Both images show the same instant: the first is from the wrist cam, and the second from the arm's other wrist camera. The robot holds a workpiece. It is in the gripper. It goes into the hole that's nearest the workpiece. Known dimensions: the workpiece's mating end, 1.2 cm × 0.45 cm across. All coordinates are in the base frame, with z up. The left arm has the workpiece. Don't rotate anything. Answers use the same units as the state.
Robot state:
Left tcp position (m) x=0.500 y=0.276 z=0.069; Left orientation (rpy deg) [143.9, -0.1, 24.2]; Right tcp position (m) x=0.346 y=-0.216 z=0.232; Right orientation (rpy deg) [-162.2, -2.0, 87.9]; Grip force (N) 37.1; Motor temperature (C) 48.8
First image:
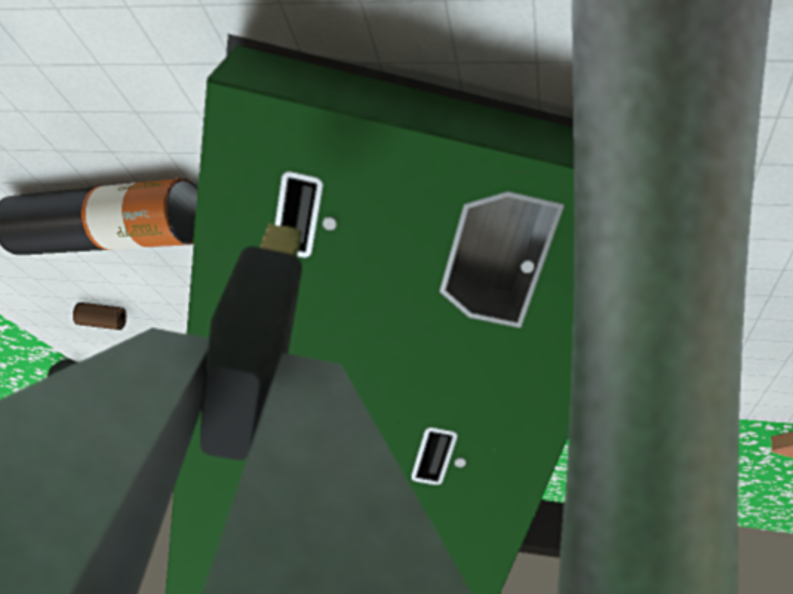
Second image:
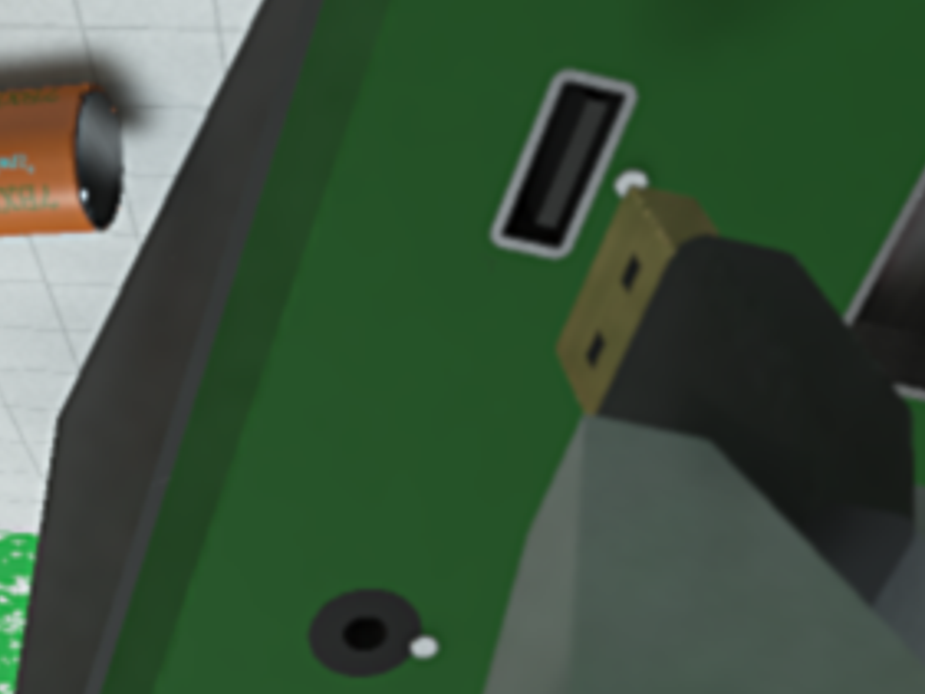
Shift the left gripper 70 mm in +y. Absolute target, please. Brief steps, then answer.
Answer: Now at x=0.500 y=0.276 z=0.069
Move by x=0.000 y=0.070 z=0.000
x: 0.500 + 0.000 = 0.500
y: 0.276 + 0.070 = 0.346
z: 0.069 + 0.000 = 0.069
Answer: x=0.500 y=0.346 z=0.069
